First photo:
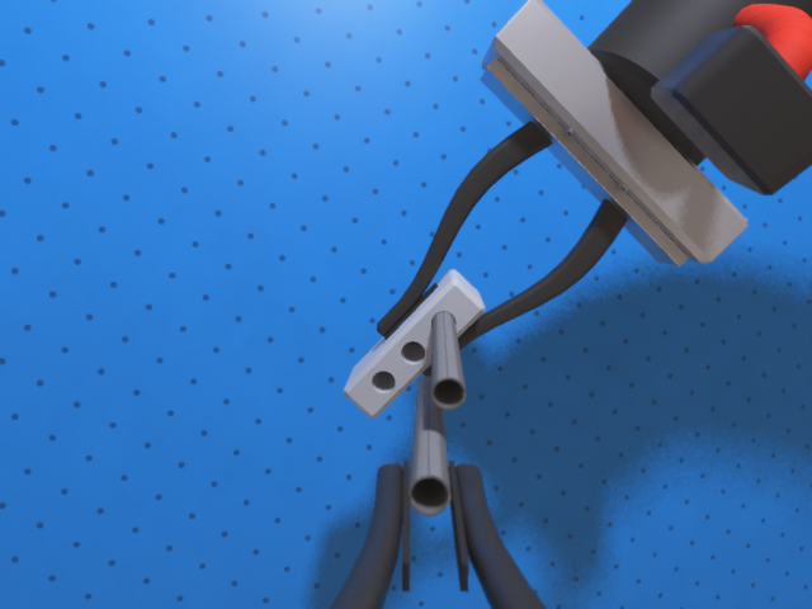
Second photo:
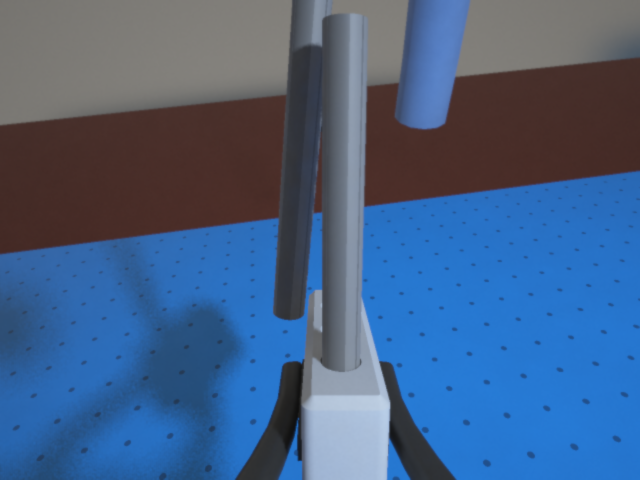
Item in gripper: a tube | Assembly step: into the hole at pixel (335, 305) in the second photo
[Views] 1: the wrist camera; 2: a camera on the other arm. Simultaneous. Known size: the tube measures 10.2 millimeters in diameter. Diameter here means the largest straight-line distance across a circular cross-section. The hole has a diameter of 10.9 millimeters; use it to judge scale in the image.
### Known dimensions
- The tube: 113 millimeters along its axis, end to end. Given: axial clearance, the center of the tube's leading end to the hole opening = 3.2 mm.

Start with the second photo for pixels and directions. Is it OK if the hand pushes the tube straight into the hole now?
Not yet. Tilt the tube's back end 5.2° to the left and 6.4° further from the camera, pivoting on its leading end. Shift the tube 15.9 mm to the right and 13.6 mm further from the camera. Then push it straight in.
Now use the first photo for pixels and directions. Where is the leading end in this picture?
x=429, y=387
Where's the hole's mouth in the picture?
x=383, y=382
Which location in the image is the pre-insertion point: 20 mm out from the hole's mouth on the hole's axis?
x=379, y=399
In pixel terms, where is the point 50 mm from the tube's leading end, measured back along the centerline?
x=429, y=419
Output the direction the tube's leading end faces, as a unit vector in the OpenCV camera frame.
[0.04, -0.07, 1.00]
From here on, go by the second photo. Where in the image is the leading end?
x=288, y=312
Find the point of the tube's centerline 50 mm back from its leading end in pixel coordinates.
x=300, y=156
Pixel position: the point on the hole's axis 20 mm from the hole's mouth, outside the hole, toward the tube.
x=336, y=250
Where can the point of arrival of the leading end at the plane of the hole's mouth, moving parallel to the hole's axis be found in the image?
x=288, y=321
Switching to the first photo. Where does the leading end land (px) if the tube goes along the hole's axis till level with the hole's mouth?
x=429, y=384
